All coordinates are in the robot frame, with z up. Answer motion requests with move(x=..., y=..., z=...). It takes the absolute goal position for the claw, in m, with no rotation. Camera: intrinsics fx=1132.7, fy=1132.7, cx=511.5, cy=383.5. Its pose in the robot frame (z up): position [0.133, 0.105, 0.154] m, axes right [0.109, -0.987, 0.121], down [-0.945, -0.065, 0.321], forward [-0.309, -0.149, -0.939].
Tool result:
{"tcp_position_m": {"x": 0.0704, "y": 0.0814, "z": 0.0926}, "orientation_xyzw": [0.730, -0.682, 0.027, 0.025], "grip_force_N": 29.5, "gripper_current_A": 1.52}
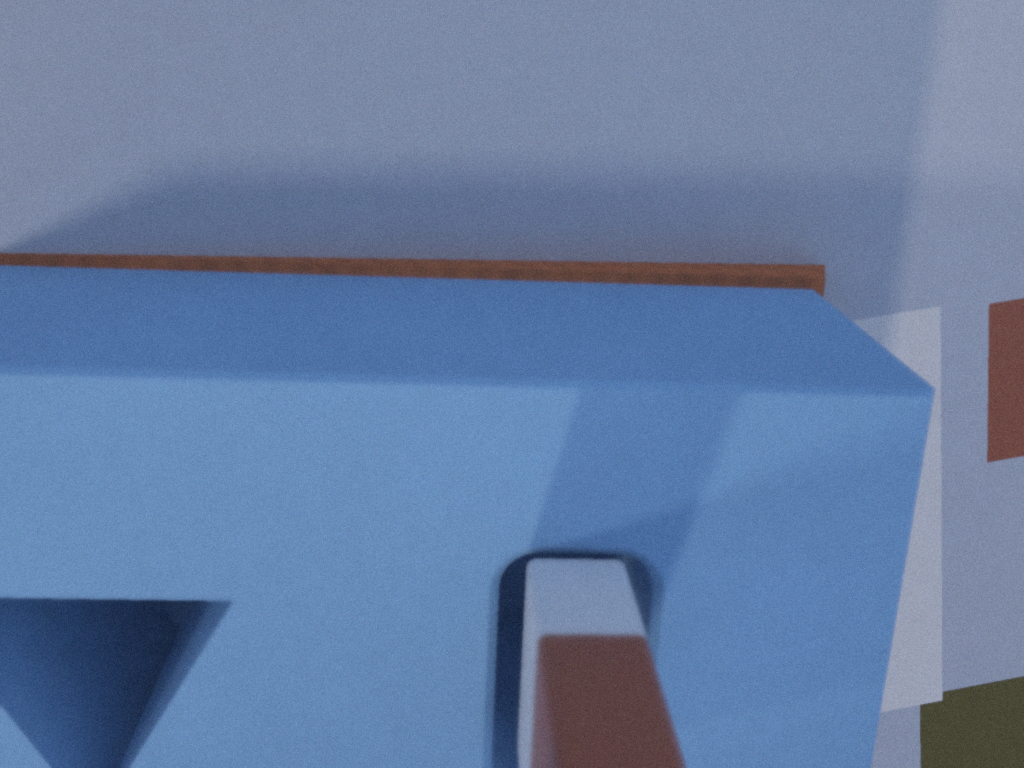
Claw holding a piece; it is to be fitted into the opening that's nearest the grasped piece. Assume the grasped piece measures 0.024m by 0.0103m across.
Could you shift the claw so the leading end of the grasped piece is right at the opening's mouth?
move(x=0.0667, y=0.0806, z=0.0913)
